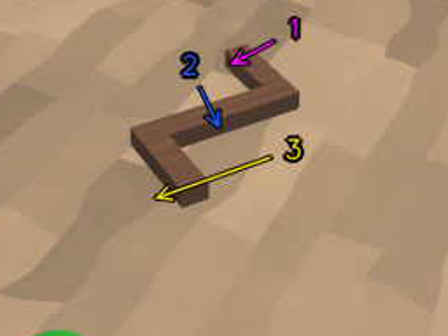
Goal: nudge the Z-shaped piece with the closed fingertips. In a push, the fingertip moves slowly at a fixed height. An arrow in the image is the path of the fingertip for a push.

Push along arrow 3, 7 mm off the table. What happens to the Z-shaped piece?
It slides, and turns clockwise by about 20° (seen from above).
